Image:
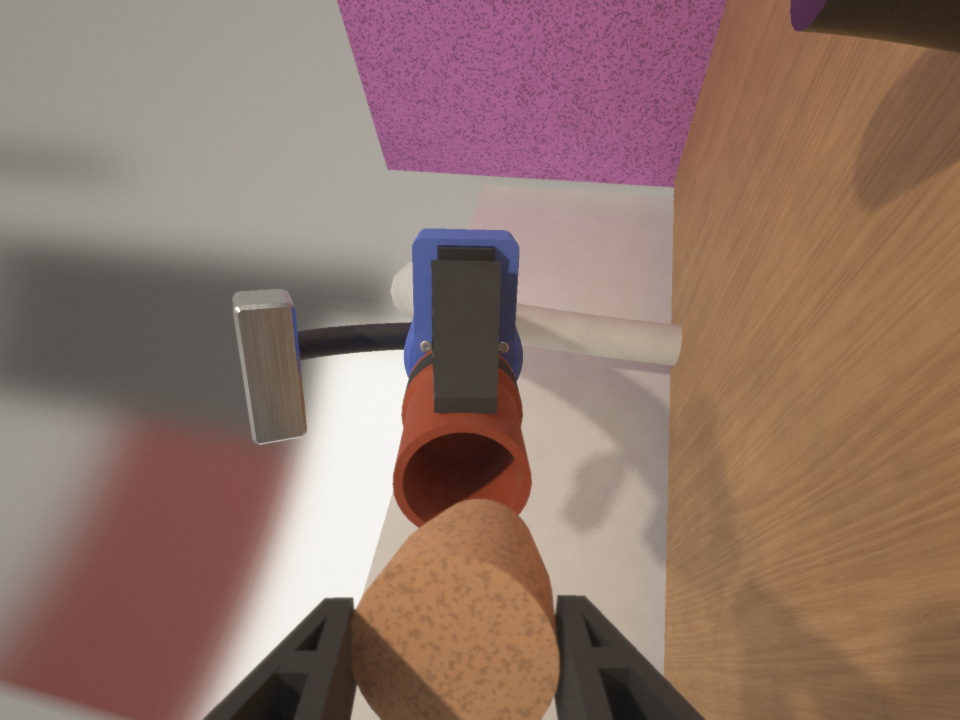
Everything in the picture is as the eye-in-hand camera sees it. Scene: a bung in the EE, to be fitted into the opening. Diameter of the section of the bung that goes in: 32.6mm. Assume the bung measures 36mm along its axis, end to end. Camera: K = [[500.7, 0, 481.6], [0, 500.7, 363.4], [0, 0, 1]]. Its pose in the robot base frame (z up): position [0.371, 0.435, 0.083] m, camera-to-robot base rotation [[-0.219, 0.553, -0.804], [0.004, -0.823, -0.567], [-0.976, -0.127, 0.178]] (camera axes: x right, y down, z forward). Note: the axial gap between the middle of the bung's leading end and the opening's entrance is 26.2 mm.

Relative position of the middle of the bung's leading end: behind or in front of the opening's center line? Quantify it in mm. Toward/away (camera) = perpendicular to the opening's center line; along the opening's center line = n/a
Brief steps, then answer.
Leading end at (481, 550), opening at (462, 484)
Gap along the axis ≈ 26.2 mm
Pushed straight in, it lands at (478, 483)
Its miss has a component of 0.9 px toward the viewer
Scale that way ≈ 2.98 px/mm
Offset = 0.9 / 2.98 = 0.3 mm
Final answer: 0.3 mm in front

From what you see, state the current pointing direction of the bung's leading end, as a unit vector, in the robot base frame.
[-0.88, -0.47, 0.06]

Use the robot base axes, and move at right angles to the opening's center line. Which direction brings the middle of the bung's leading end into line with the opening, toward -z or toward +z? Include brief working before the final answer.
Move to the right ≈ -4.4 mm, along [-0.26, 0.01, -0.97]
Move away from the viewer ≈ 0.3 mm, along [0.21, -0.98, -0.06]
z: -4.4 × -0.97 + 0.3 × -0.06 = 4.2 mm
Final answer: +z

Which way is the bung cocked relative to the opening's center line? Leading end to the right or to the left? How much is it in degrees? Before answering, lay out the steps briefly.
Leading end at (481, 550)
30 mm back along its center line: (457, 632)
If it were straight, that would be at (487, 672)
The difference has a component of 28.8 px to the left
At about 5.71 px/mm, that's 28.8 / 5.71 = 5.0 mm
Its tail end leans asin(5.0 / 30) = 10° that way, so its leading end points to the right
Final answer: 10 degrees right

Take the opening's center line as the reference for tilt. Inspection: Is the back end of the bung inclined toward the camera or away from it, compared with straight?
The back end is inclined 16° toward the camera.

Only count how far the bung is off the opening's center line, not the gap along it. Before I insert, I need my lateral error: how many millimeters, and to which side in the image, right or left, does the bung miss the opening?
4.4 mm, right

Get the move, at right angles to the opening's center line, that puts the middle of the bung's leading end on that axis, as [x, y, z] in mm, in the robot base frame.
[1.2, -0.3, 4.3]
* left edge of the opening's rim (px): (402, 486)
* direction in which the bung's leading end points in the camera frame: [0.14, -0.11, 0.99]
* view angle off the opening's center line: 36 degrees
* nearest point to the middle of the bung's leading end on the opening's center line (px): (462, 552)
